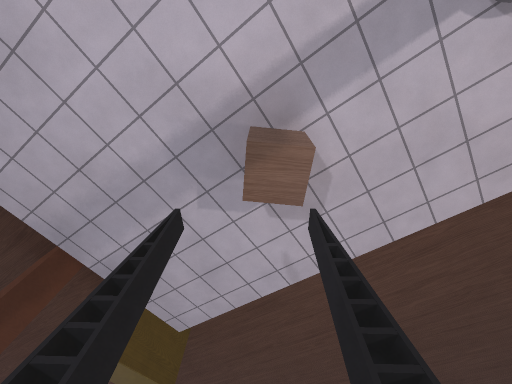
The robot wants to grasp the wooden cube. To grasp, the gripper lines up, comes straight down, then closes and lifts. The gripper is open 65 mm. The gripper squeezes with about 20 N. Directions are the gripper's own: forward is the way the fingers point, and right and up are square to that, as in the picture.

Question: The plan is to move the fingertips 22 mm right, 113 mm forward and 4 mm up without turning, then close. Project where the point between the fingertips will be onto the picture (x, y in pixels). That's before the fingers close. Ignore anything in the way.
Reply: (277, 146)

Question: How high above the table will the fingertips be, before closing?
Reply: 19 mm

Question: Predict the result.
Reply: It's held firmly, and lifts cleanly.
